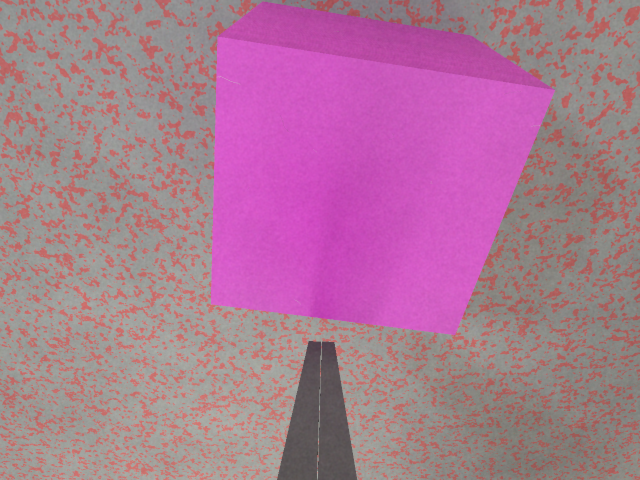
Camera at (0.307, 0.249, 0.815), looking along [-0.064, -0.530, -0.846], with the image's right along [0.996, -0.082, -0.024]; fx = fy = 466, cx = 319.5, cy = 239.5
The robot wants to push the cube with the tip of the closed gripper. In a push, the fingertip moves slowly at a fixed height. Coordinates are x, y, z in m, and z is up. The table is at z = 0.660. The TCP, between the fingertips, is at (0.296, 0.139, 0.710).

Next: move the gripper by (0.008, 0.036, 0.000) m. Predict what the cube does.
It slides along with almost no turn.

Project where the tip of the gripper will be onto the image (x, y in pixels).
(340, 262)

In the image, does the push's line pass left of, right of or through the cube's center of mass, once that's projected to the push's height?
Through it

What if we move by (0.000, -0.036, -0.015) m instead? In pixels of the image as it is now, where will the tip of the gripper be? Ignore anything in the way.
(329, 396)

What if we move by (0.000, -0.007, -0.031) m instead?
(324, 311)

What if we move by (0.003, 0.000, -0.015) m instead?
(331, 324)

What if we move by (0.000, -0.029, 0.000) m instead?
(327, 417)

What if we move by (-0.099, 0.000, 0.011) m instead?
(2, 398)

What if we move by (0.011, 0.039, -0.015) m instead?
(349, 227)

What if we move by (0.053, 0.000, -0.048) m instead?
(456, 263)

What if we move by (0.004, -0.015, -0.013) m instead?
(336, 360)
